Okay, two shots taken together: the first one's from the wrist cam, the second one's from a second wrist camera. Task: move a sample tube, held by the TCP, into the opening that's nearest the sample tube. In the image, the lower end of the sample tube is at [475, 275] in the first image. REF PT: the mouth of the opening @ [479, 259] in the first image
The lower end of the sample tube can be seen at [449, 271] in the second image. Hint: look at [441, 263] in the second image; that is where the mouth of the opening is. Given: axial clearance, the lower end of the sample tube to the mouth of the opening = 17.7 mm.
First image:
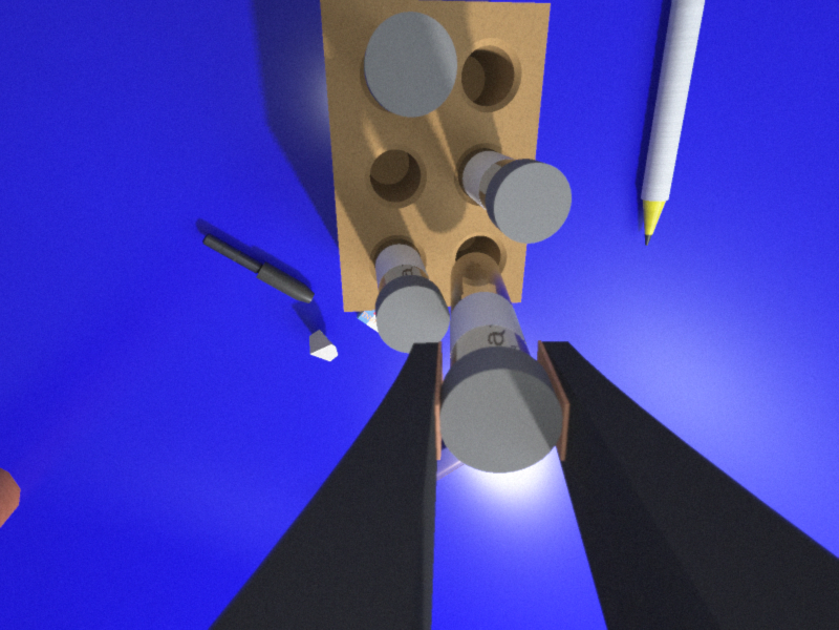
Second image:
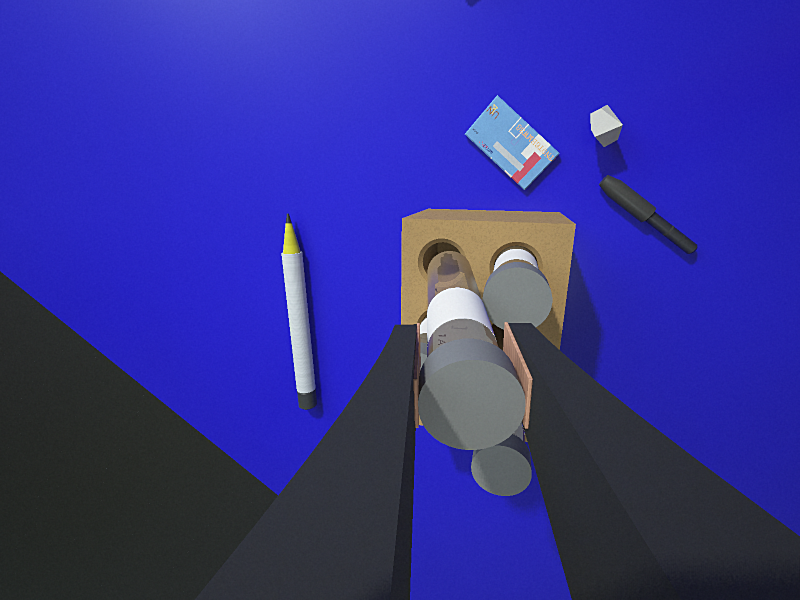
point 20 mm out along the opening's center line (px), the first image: [492, 276]
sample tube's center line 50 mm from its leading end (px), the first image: [483, 326]
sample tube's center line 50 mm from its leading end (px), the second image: [456, 318]
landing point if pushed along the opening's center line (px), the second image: [454, 263]
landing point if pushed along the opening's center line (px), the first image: [464, 261]

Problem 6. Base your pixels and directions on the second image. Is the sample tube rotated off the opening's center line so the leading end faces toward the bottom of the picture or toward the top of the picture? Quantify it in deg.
up, 4.3°

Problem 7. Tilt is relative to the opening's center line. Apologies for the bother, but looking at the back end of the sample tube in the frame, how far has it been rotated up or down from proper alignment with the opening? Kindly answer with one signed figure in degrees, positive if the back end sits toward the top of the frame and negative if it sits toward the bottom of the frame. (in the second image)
-4.3°

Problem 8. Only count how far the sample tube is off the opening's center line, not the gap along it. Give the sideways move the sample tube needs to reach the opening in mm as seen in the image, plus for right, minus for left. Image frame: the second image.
-6.0 mm

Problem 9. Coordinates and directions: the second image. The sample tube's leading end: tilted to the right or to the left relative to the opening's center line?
left

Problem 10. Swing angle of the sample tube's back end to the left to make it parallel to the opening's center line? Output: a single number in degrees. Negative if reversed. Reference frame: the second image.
+11.0

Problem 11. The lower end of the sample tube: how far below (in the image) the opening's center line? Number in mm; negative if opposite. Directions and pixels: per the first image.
+0.3
